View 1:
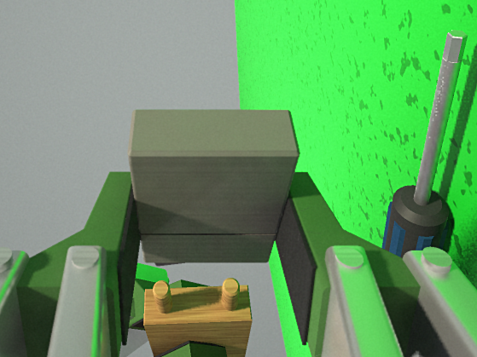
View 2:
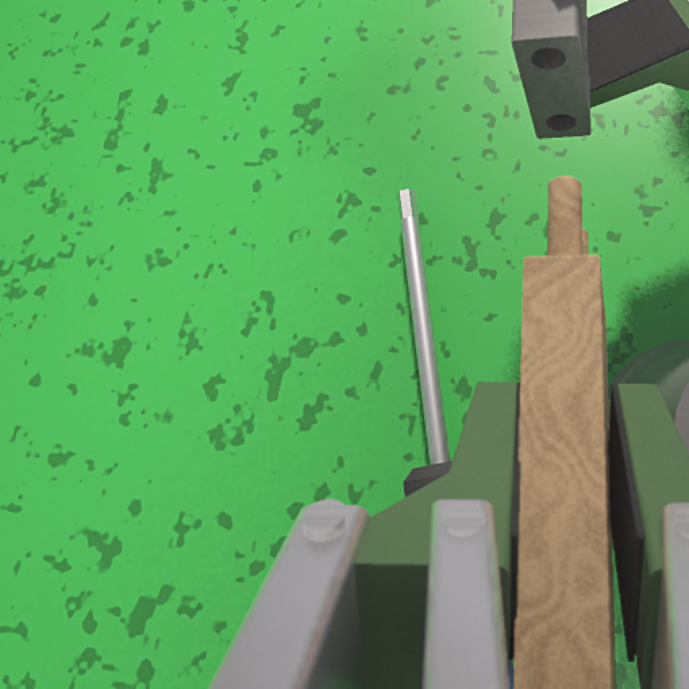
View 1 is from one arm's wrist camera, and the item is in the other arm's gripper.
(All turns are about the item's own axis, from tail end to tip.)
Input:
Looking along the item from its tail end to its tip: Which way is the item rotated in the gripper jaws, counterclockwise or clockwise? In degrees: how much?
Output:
Counterclockwise, 7°

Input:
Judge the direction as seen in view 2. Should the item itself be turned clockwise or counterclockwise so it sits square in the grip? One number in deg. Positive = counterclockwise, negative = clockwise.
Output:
-7

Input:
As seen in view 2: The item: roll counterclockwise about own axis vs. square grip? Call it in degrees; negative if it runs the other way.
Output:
7
